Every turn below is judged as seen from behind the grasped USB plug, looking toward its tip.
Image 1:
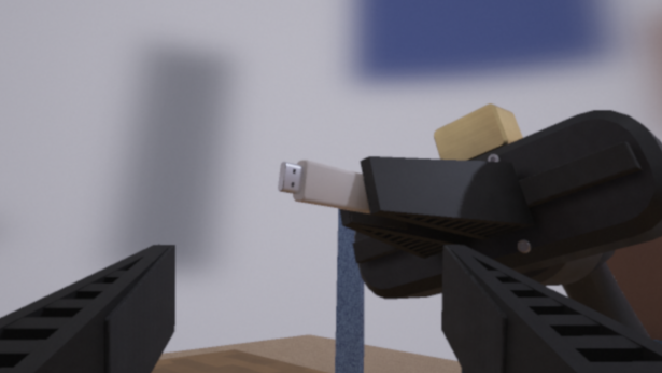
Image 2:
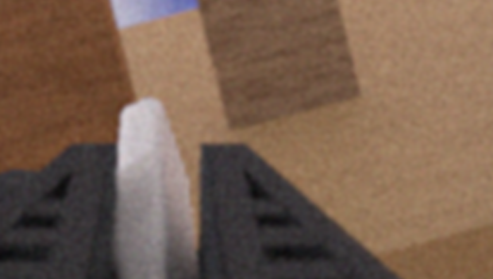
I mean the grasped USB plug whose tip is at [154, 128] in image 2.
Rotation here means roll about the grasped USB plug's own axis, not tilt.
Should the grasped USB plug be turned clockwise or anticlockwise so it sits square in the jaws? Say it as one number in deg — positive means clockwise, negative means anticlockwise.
19
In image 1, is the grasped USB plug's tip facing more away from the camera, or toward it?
Toward
